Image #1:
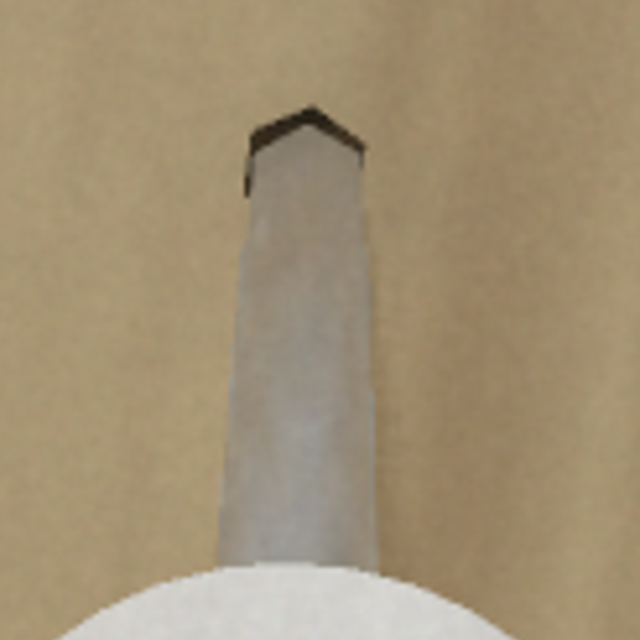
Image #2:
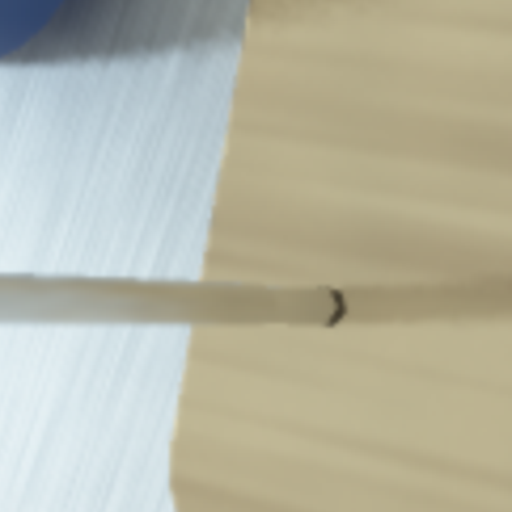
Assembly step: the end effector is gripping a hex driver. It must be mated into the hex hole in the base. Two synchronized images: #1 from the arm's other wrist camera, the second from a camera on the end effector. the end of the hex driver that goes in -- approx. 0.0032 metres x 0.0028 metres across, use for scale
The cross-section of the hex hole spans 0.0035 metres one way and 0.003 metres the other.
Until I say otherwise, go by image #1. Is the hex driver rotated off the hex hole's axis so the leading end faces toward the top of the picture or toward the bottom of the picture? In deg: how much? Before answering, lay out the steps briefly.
Leading end at (307, 182)
30 mm back along its center line: (298, 478)
If it were straight, that would be at (317, 549)
The difference has a component of 70.2 px toward the top of the picture
At about 45.73 px/mm, that's 70.2 / 45.73 = 1.5 mm
Its back end leans asin(1.5 / 30) = 3° that way, so its leading end points toward the bottom of the picture
Answer: 3 degrees down
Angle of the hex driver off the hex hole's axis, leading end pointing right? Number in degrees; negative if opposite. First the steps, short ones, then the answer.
Leading end at (307, 182)
30 mm back along its center line: (298, 478)
If it were straight, that would be at (317, 549)
The difference has a component of 19.4 px left
At about 48.09 px/mm, that's 19.4 / 48.09 = 0.4 mm
Its back end leans asin(0.4 / 30) = 1° that way, so its leading end points right
Answer: 1
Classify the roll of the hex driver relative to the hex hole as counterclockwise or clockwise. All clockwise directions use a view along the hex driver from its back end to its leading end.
counterclockwise
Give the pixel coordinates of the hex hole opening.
(304, 169)
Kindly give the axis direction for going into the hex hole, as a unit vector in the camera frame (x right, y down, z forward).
[0.00, -0.29, 0.96]
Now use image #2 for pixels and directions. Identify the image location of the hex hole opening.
(326, 306)
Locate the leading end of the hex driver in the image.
(319, 305)
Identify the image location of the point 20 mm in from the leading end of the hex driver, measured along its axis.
(186, 302)
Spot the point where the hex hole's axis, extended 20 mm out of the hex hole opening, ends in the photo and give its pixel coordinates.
(208, 301)
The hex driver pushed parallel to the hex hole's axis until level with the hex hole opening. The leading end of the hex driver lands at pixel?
(326, 306)
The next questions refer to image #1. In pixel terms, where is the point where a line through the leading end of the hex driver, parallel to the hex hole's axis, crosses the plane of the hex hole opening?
(306, 169)
